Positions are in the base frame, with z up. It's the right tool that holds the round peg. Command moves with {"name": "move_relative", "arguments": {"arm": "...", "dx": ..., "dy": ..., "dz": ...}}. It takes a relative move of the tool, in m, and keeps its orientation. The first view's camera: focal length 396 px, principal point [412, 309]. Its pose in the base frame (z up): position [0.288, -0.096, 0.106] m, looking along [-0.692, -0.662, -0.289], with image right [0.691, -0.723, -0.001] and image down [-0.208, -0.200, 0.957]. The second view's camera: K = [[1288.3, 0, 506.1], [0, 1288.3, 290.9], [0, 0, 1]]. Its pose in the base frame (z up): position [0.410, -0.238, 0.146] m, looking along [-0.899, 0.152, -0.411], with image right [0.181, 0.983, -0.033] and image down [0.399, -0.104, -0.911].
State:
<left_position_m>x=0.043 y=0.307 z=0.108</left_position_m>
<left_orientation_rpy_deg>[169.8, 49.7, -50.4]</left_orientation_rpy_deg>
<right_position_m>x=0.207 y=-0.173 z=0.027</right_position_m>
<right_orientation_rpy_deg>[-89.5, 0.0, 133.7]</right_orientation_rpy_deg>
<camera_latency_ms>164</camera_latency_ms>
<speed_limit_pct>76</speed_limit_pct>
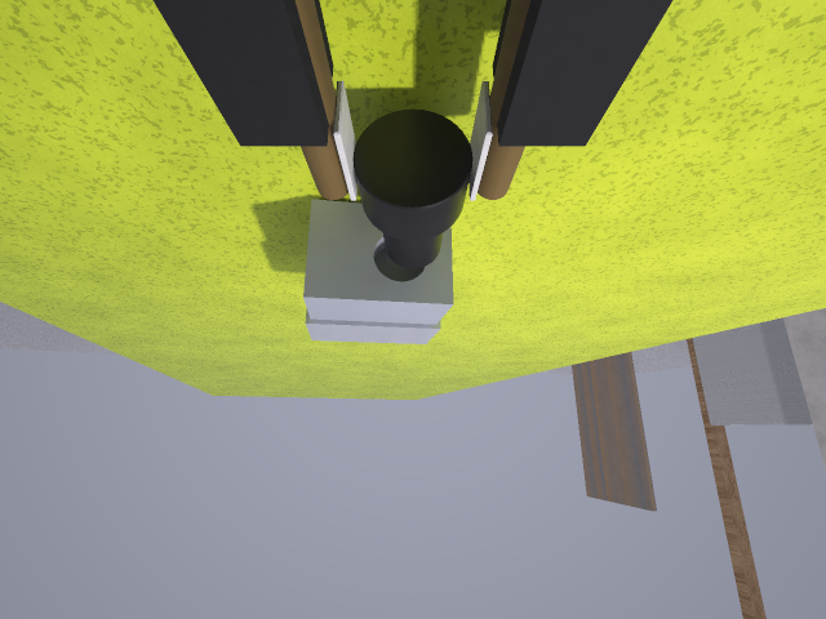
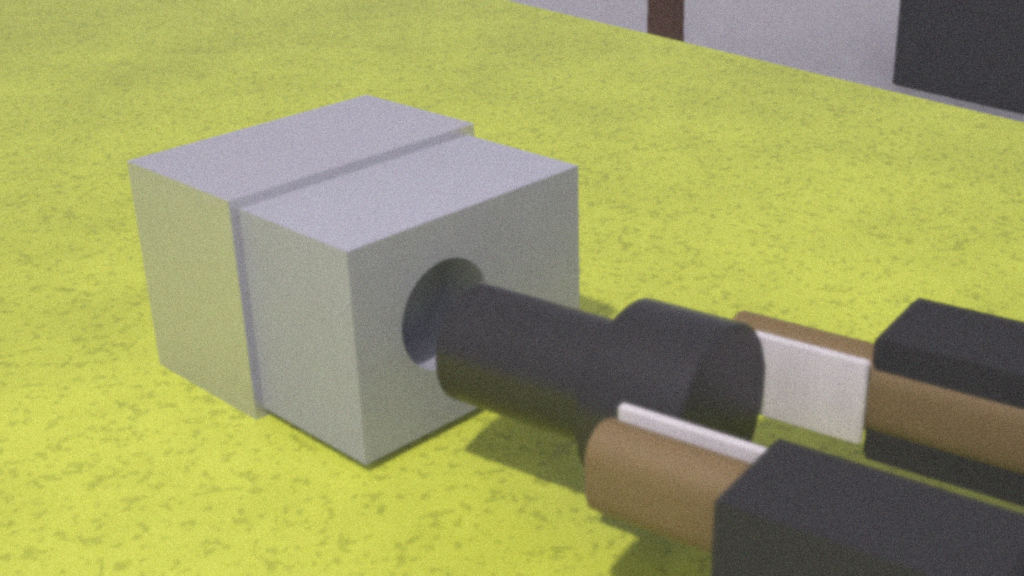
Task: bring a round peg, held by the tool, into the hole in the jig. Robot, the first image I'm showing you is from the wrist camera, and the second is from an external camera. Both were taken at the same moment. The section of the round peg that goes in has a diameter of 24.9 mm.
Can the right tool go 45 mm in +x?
{"name": "move_relative", "arguments": {"arm": "right", "dx": 0.045, "dy": 0.000, "dz": 0.000}}
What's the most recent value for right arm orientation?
[-89.5, 0.0, 133.7]
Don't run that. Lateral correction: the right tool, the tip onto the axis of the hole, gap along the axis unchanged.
{"name": "move_relative", "arguments": {"arm": "right", "dx": -0.002, "dy": 0.003, "dz": 0.001}}
